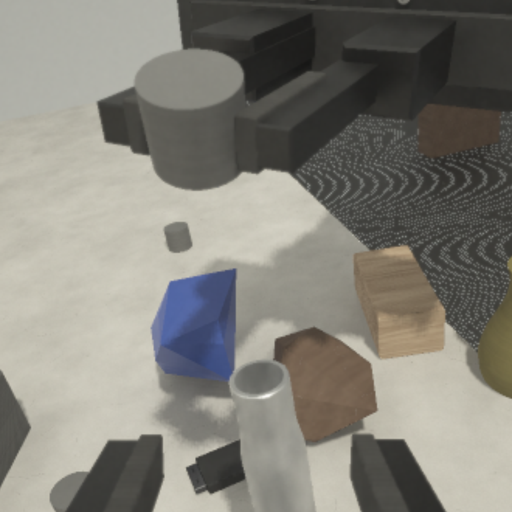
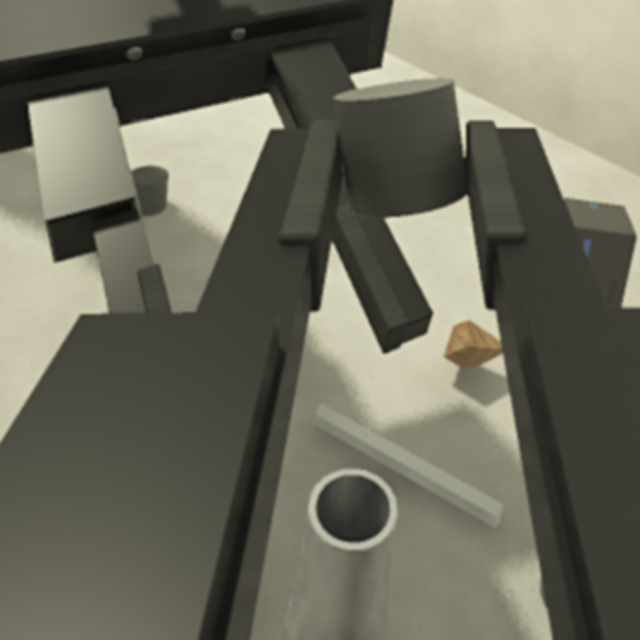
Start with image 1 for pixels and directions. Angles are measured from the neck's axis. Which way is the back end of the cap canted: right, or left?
It's canted right.
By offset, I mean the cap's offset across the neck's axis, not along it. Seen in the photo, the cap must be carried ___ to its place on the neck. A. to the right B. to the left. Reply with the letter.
A
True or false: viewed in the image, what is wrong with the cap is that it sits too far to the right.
False
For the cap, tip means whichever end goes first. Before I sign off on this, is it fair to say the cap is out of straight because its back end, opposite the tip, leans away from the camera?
No
